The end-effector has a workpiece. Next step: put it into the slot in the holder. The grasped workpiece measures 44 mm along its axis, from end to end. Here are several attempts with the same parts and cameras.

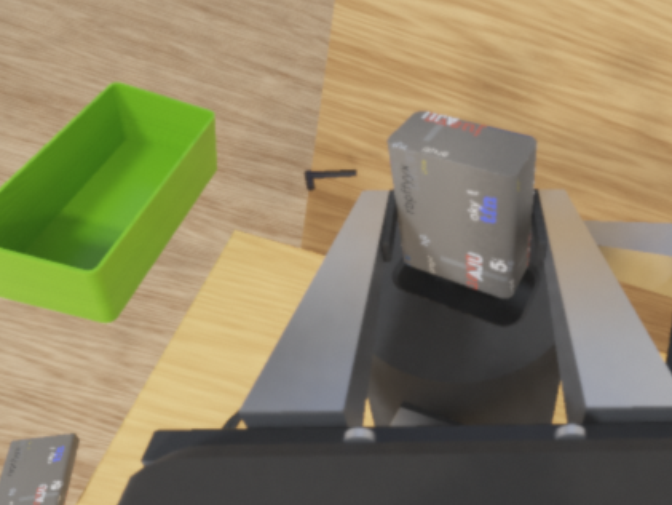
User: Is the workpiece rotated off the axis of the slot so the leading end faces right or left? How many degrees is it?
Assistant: right, 1°
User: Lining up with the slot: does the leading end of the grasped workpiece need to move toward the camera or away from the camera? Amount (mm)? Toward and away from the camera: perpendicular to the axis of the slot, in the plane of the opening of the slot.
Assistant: away, 2 mm
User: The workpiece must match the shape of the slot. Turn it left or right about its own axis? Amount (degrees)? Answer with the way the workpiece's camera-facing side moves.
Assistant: right, 1°
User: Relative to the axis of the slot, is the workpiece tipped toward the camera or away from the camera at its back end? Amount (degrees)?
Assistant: 0°
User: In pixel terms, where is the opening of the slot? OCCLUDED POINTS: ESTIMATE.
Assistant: [466, 275]

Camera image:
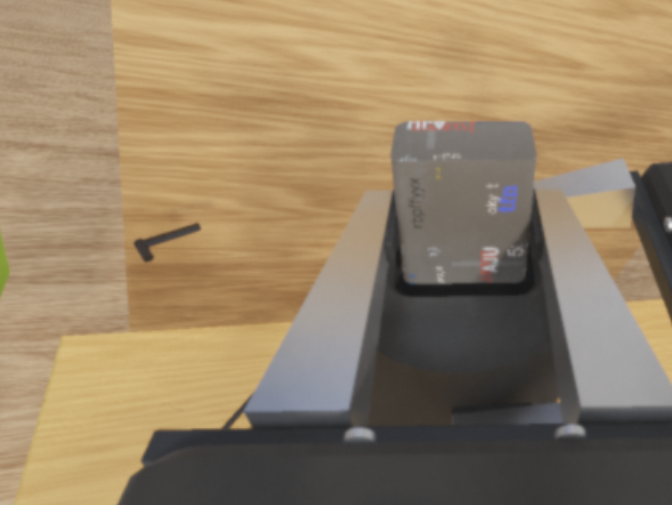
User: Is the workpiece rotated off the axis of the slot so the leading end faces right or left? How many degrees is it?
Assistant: 0°
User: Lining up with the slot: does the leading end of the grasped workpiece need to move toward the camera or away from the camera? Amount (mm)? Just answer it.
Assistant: 0 mm
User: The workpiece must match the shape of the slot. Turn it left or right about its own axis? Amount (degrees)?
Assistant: 0°
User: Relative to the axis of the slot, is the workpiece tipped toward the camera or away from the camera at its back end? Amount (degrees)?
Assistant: 0°
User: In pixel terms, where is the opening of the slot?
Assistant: [464, 260]

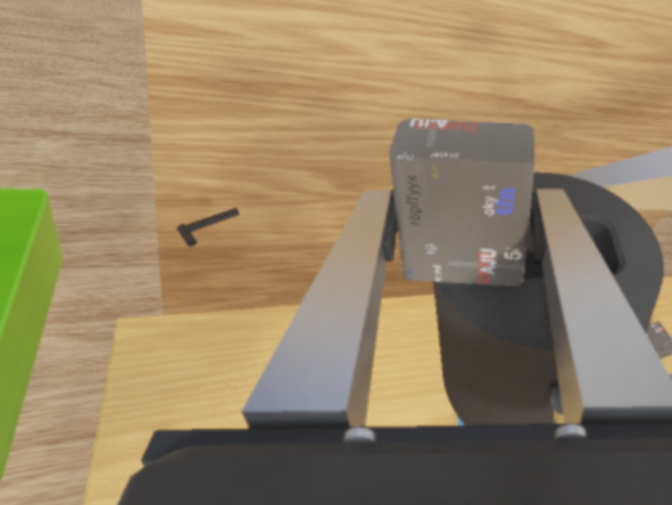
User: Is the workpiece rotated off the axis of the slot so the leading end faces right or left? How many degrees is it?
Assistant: left, 1°
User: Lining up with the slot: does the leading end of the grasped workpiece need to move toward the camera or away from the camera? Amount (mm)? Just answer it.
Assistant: away, 11 mm
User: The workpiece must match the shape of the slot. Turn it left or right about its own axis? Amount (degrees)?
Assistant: right, 5°
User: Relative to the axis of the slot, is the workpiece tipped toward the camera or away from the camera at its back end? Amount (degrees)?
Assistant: away, 2°
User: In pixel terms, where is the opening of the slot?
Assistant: [550, 244]

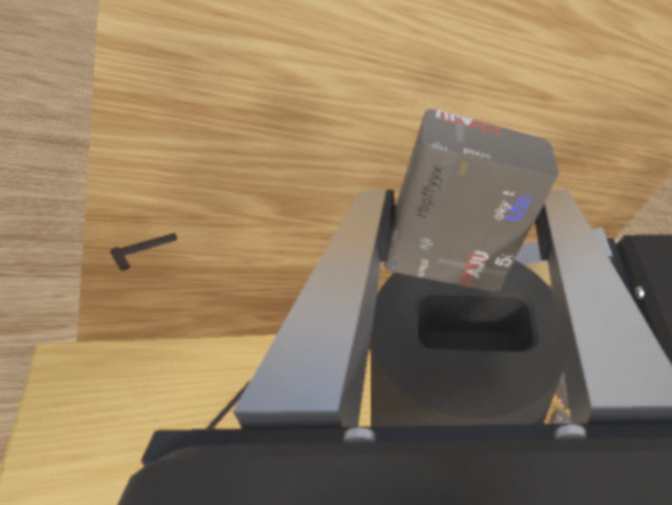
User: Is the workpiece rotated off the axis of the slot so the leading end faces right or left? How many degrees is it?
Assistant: left, 11°
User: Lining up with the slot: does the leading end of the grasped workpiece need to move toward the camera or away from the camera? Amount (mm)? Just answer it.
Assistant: away, 12 mm
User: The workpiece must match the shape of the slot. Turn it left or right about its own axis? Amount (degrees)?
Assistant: right, 2°
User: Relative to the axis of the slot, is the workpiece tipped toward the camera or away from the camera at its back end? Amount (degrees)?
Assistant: away, 2°
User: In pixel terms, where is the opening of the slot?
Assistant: [476, 319]

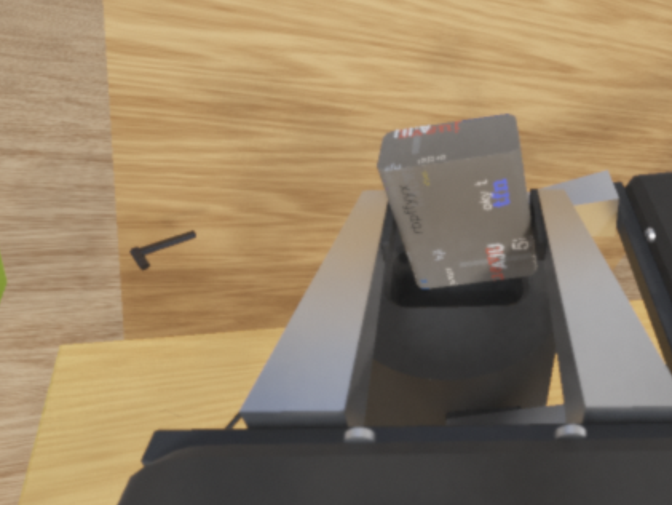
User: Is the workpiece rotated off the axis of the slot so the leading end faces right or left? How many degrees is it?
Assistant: right, 10°
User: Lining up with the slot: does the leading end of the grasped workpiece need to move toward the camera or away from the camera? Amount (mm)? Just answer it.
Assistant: away, 4 mm
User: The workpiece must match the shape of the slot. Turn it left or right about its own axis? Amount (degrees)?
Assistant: right, 1°
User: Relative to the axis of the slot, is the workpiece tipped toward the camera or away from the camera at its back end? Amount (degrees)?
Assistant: 0°
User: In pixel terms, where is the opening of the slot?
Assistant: [456, 272]

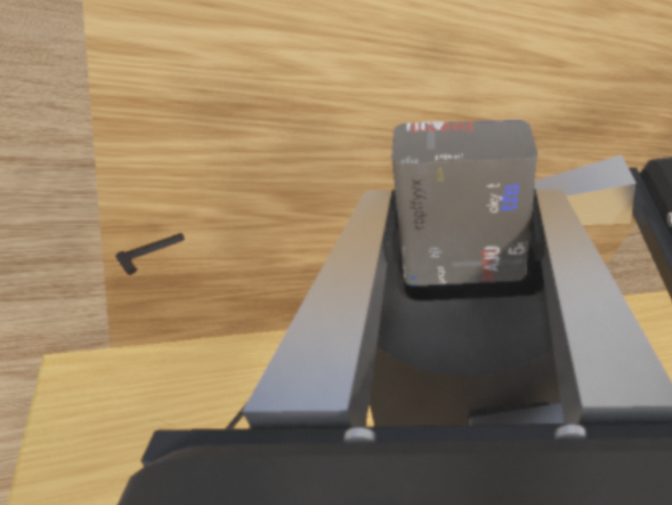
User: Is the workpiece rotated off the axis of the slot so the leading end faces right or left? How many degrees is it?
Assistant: 0°
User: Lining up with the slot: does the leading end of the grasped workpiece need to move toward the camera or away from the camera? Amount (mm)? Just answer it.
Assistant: toward, 1 mm
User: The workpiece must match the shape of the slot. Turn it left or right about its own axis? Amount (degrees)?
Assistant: 0°
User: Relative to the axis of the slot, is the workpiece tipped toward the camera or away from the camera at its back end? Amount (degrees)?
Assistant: 0°
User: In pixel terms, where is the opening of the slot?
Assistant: [473, 262]

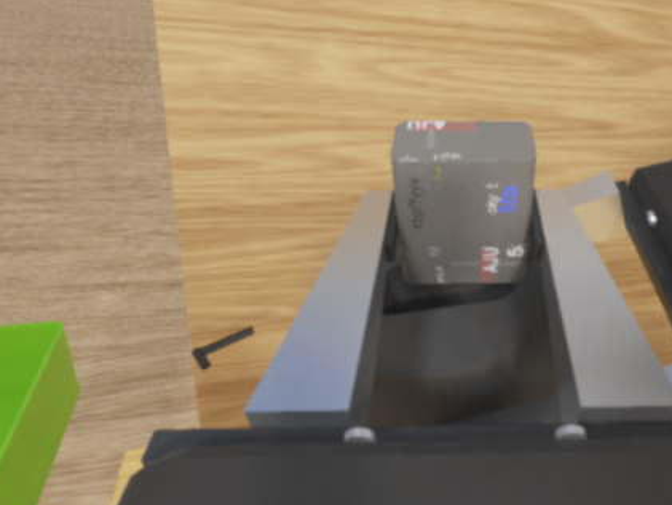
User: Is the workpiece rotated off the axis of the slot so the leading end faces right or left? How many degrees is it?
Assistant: left, 8°
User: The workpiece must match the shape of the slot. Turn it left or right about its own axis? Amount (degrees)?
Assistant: 0°
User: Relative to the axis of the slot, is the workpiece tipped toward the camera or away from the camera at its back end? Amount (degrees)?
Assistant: toward, 12°
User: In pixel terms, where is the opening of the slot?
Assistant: [443, 277]

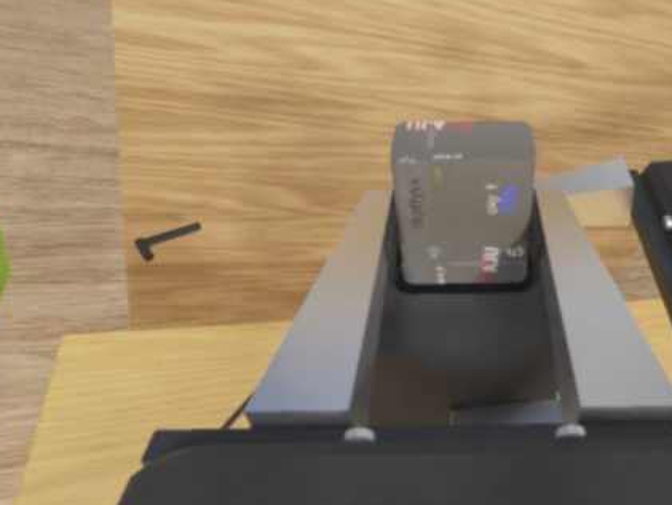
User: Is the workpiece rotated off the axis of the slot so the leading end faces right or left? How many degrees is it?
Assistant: 0°
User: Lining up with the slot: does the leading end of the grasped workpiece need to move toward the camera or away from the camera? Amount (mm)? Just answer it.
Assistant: away, 1 mm
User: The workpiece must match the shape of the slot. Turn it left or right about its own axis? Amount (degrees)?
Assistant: 0°
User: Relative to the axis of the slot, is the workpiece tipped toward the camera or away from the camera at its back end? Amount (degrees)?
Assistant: 0°
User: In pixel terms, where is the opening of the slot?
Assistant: [463, 258]
